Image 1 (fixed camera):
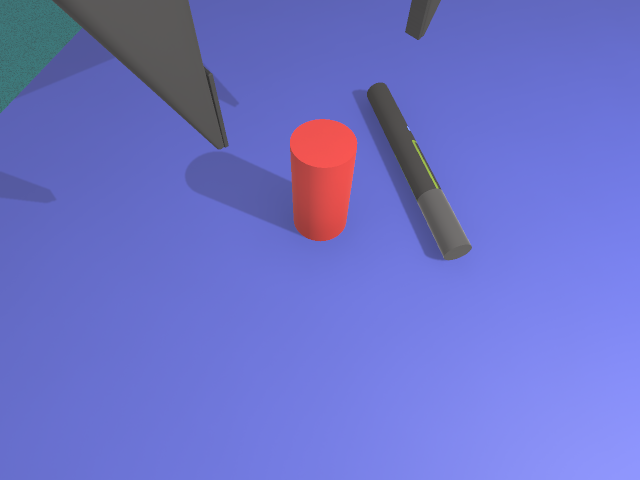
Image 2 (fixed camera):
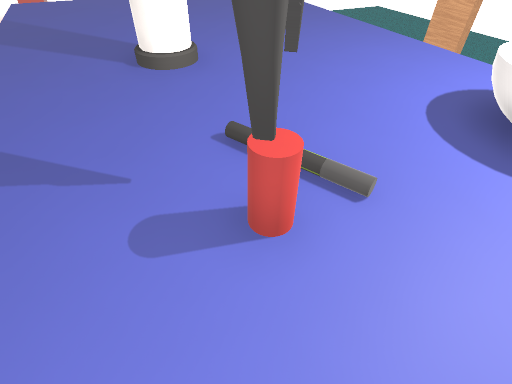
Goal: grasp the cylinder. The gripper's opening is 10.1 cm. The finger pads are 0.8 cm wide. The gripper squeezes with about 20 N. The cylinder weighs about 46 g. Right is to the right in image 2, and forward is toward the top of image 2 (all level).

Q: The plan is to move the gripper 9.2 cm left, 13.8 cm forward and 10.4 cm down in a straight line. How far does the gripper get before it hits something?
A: About 18.3 cm
